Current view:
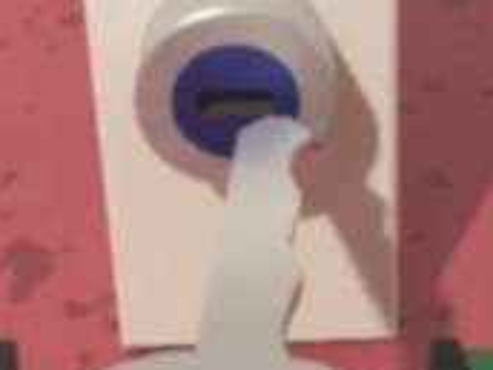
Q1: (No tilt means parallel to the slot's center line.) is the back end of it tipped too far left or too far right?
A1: left

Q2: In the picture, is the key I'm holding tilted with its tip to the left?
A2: No

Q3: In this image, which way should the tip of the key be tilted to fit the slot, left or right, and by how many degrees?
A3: Left, 6 degrees

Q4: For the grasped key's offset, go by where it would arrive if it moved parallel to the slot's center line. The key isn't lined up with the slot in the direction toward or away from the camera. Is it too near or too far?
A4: Too far

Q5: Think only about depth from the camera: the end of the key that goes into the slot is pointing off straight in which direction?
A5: Away from the camera

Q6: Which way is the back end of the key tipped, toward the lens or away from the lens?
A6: Toward the lens

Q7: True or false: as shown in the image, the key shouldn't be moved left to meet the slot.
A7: False
